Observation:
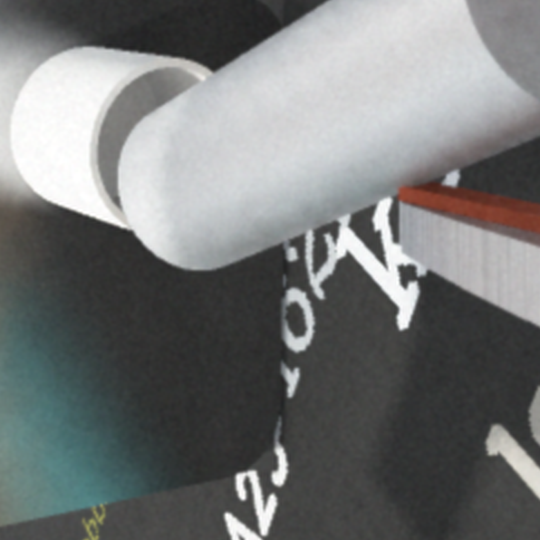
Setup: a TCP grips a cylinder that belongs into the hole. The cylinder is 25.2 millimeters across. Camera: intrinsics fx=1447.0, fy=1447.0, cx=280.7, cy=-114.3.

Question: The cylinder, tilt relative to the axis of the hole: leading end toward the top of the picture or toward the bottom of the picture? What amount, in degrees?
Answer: down, 20°

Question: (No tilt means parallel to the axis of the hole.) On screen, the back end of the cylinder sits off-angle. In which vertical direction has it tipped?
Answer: Up

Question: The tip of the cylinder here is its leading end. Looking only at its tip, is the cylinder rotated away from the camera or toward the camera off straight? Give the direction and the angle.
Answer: Away from the camera, 7°

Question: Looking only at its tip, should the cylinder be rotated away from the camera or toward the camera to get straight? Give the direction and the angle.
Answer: Toward the camera, 7°

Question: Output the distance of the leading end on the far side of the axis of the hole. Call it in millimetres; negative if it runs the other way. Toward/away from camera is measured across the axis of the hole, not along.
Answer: -3.0

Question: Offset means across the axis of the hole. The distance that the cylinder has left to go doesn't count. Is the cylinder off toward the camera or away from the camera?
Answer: toward the camera
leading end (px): (194, 184)
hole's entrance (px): (168, 146)
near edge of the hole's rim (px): (100, 128)
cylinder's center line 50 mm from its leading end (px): (382, 87)
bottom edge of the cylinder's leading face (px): (186, 268)
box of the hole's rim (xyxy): [97, 67, 234, 226]
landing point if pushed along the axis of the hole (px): (145, 171)
